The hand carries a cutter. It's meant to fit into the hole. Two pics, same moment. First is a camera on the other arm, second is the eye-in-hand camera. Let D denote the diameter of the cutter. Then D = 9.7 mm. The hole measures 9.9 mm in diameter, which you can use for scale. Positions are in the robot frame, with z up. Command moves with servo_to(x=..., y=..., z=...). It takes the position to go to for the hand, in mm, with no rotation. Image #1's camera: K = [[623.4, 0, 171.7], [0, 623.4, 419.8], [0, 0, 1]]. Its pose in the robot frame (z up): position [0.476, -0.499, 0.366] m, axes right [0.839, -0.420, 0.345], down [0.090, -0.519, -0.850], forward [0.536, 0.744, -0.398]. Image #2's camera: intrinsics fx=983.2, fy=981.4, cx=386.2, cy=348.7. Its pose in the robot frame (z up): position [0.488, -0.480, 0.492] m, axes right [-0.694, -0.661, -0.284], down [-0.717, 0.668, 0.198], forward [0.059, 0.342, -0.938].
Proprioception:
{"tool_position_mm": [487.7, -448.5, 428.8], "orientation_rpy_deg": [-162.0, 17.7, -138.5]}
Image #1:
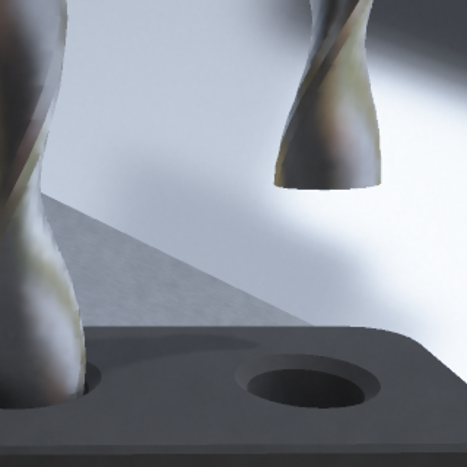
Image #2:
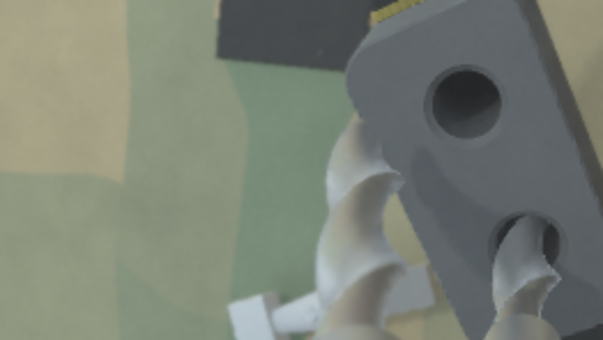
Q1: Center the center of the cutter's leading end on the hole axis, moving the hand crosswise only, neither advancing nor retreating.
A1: servo_to(x=480.2, y=-458.1, z=427.7)
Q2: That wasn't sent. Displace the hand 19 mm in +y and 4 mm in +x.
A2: servo_to(x=491.7, y=-429.5, z=428.8)
